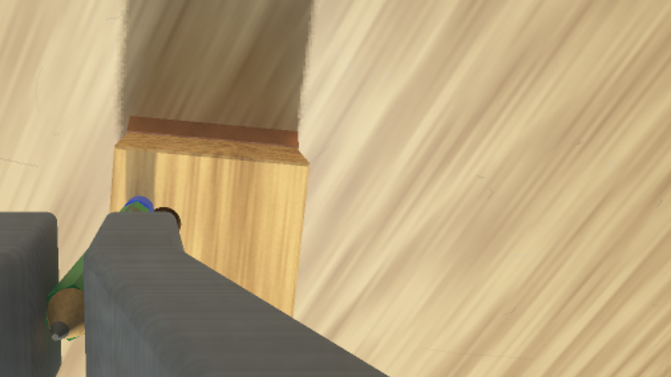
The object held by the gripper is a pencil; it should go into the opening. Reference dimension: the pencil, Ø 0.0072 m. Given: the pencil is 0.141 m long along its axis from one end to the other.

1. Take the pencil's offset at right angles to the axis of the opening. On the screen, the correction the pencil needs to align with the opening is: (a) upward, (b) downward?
(b) downward
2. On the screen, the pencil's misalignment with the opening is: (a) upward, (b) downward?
(a) upward
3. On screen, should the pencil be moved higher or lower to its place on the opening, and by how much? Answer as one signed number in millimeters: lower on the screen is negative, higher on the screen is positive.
-3.4 mm
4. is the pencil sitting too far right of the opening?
no
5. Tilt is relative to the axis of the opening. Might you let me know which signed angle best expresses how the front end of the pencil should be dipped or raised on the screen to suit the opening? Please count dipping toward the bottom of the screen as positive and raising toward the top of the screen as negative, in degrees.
-3°
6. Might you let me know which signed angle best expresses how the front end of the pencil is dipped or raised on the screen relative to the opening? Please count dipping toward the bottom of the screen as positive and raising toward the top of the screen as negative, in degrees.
+3°
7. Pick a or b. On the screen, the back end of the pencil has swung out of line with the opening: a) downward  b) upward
b
